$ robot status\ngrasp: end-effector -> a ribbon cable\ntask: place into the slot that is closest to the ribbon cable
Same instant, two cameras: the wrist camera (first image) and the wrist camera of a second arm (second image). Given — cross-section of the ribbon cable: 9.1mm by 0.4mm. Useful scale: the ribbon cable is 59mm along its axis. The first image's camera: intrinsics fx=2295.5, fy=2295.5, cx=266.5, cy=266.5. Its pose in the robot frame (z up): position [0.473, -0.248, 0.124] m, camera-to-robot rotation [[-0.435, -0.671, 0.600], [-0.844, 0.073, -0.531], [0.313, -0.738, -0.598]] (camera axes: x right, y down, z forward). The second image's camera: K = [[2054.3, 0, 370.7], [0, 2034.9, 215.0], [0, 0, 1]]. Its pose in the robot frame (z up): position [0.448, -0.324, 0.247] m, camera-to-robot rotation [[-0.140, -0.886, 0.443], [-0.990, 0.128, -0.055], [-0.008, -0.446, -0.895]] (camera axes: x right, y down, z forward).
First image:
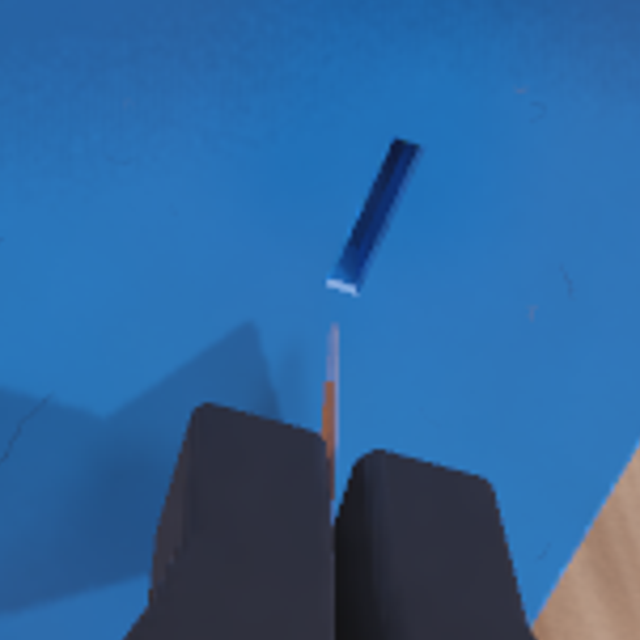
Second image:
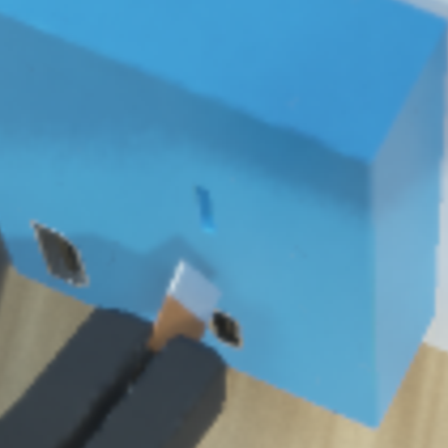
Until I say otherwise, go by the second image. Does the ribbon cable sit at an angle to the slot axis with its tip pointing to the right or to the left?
Left
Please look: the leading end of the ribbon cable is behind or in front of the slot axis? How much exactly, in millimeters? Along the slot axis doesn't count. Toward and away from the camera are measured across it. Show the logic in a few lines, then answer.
The second image: tip at [202, 276], slot at [204, 209]
The first image: tip at [334, 378], slot at [373, 217]
Let g be the gap along the axis, d the offset away from the second image's camera, and s the offset to the right in the second image
s ≈ 3.3 mm
In the second image it looks 6.4 mm out along the axis: 0.93 g + 0.37 d = 6.4
In the first image it looks -1.1 mm across the axis (right is positive): -0.52 d + 0.85 s = -1.1
Solving: g = 3.9 mm, d = 7.5 mm
Final answer: 7.5 mm behind
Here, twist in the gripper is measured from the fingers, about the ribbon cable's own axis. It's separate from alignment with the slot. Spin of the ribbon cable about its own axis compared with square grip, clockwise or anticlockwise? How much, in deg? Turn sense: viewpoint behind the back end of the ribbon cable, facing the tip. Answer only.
15 deg anticlockwise
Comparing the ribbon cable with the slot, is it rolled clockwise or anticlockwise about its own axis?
Anticlockwise
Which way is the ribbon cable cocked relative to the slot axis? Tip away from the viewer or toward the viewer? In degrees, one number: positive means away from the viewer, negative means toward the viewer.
-7
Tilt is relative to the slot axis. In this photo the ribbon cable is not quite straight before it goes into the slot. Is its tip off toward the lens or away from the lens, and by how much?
Toward the lens, 7°
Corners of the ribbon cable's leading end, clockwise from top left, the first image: [330, 323], [338, 323], [339, 431], [331, 431]
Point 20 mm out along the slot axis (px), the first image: [346, 466]
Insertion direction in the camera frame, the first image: [0.10, -0.60, 0.79]
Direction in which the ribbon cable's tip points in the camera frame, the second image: [0.36, -0.89, 0.27]
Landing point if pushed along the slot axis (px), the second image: [218, 247]
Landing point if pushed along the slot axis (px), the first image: [340, 334]
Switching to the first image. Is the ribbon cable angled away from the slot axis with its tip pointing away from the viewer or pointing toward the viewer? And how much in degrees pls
10 deg toward
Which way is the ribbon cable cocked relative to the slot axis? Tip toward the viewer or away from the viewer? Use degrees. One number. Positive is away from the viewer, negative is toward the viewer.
-10
